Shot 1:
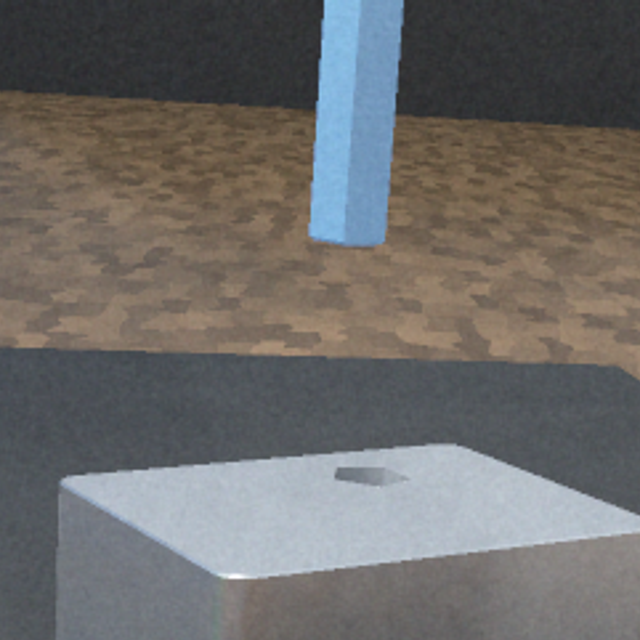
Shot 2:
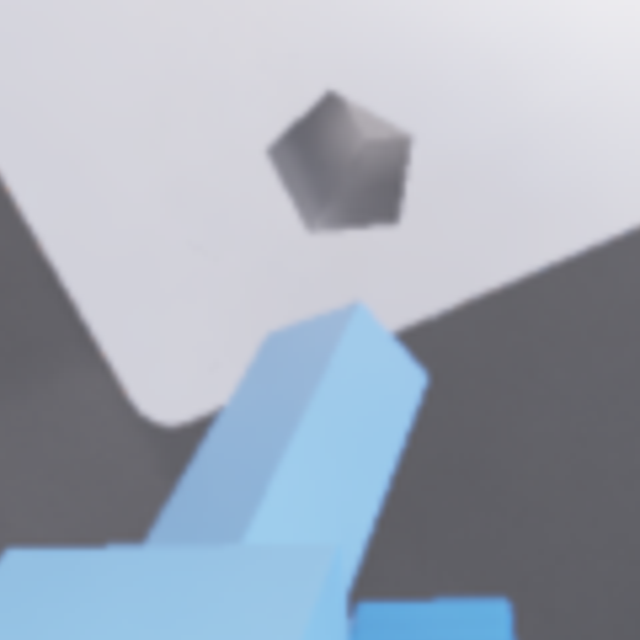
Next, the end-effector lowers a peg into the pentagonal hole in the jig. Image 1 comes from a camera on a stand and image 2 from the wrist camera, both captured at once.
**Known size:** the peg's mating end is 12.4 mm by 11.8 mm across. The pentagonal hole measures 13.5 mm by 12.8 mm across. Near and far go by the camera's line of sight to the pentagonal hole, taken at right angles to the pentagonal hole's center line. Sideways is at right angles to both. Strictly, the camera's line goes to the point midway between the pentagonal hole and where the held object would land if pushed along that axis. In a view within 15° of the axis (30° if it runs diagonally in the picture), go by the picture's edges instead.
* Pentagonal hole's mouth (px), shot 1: (369,475)
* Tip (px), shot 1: (348,240)
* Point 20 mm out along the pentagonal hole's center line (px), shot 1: (379,357)
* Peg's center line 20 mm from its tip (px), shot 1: (357,114)
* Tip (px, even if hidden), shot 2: (343,376)
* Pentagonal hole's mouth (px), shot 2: (343,167)
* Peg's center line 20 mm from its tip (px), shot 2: (298,472)
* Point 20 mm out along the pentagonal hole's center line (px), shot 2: (305,229)
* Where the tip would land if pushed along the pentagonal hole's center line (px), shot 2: (408,237)
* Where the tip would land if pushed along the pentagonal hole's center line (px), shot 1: (332,465)
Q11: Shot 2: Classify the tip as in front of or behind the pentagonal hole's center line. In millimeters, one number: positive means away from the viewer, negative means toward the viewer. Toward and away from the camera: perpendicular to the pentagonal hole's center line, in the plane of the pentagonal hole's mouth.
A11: +2.8
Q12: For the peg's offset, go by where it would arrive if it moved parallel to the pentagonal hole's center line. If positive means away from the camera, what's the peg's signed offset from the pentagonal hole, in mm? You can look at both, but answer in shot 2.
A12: +2.8 mm
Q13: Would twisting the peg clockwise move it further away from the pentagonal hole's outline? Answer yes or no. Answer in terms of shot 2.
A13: Yes
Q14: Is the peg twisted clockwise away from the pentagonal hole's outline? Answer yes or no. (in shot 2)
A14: Yes
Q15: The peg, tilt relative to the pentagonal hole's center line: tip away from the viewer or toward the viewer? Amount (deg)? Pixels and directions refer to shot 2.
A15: 0°
